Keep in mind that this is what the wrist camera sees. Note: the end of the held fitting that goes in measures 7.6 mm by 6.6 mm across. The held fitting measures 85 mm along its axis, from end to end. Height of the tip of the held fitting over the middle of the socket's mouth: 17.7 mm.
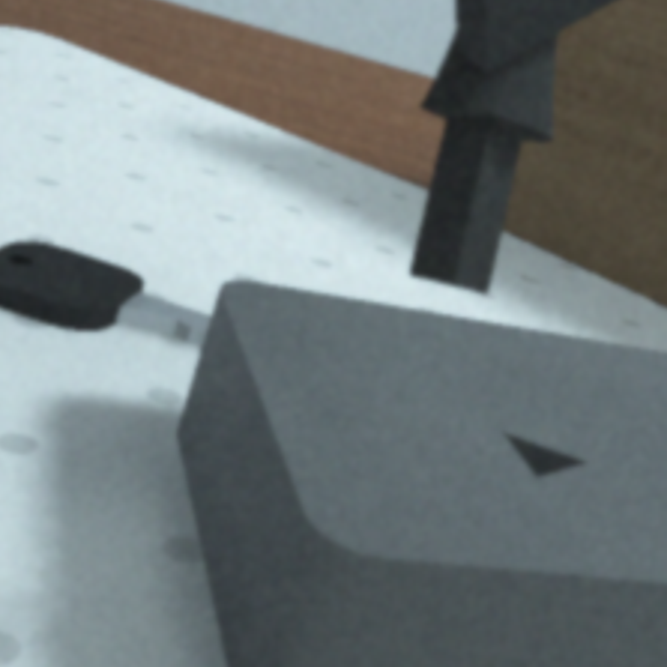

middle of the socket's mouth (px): (542, 456)
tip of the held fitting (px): (449, 285)
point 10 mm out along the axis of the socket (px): (570, 362)
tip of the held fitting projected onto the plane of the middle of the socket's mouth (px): (392, 475)
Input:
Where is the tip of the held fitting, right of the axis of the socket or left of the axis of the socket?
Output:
left
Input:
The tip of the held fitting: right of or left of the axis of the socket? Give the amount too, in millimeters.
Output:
13.1 mm left
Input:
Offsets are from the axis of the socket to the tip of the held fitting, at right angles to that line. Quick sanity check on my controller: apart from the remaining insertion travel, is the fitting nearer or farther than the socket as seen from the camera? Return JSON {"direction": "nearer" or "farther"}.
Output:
{"direction": "nearer"}
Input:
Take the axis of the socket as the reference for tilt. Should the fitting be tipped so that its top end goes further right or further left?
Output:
right
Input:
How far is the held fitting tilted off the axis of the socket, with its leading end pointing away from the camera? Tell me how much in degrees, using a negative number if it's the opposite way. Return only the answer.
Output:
-17.0
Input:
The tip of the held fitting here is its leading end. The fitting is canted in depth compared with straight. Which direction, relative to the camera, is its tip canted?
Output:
Toward the camera
